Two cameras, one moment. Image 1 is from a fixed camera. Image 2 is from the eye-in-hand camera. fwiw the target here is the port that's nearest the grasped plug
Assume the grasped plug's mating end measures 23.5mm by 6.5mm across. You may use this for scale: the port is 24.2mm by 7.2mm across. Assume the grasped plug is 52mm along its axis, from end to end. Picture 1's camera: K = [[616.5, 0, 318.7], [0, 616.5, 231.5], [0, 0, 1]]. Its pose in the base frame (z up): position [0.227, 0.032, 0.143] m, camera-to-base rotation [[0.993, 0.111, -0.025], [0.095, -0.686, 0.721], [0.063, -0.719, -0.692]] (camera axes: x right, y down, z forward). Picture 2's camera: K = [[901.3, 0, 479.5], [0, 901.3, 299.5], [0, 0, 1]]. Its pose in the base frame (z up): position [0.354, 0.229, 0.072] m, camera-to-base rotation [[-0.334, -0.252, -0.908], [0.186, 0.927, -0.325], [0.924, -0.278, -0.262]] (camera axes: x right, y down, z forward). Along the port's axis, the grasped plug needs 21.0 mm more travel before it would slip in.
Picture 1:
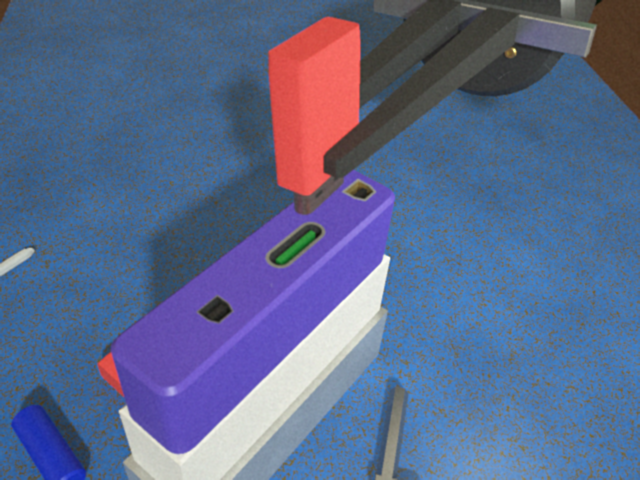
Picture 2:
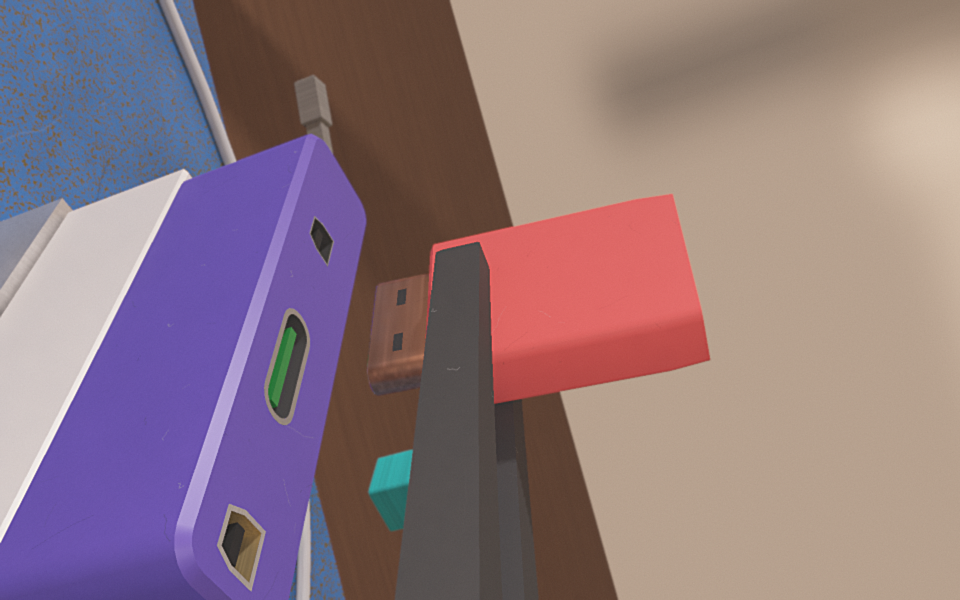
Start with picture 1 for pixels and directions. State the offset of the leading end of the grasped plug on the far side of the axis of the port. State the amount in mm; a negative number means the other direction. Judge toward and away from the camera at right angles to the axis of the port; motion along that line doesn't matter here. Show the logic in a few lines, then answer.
Picture 1: tip at [319, 195], port at [296, 244]
Picture 2: tip at [378, 337], port at [288, 364]
Let g be the gap along the axis, d the offset away from picture 1's camera, and s the offset to the right in picture 1
s ≈ 6.7 mm
In picture 1 it looks 16.1 mm out along the axis: 0.71 g + 0.71 d - 0.02 s = 16.1
In picture 2 it looks 15.3 mm out along the axis: 0.88 g - 0.13 d - 0.45 s = 15.3
Solving: g = 21.1 mm, d = 1.8 mm
Answer: 1.8
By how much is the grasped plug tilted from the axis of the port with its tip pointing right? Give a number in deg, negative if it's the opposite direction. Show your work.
Tip at [319, 195]
50 mm back along its center line: [315, 46]
If it were straight, that would be at [331, 51]
The difference has a component of 16.4 px left
At about 3.74 px/mm, that's 16.4 / 3.74 = 4.4 mm
Its rear end leans asin(4.4 / 50) = 5° that way, so its tip points right
Answer: 5
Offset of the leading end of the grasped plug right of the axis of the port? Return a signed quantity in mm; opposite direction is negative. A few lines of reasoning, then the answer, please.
Tip at [319, 195], port at [296, 244]
Gap along the axis ≈ 21.0 mm
Pushed straight in, it lands at [316, 241]
Its miss has a component of 19.5 px right
Scale that way ≈ 2.91 px/mm
Offset = 19.5 / 2.91 = 6.7 mm
Answer: 6.7
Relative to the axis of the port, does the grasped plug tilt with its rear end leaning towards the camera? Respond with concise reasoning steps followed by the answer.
Tip at [319, 195]
50 mm back along its center line: [315, 46]
If it were straight, that would be at [331, 51]
The difference has a component of 5.5 px away from the camera
At about 1.79 px/mm, that's 5.5 / 1.79 = 3.1 mm
Its rear end leans asin(3.1 / 50) = 4° that way, so its tip points towards the camera
Answer: No
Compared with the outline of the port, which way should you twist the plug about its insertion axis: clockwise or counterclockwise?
Twist it clockwise.
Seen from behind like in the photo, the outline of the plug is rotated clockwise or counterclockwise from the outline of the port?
counterclockwise
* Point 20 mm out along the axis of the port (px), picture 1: [298, 200]
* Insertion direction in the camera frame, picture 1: [-0.06, 0.72, 0.69]
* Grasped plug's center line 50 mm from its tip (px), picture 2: [675, 276]
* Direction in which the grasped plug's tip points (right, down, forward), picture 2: [-0.96, 0.20, 0.20]
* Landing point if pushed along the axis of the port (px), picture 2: [270, 370]
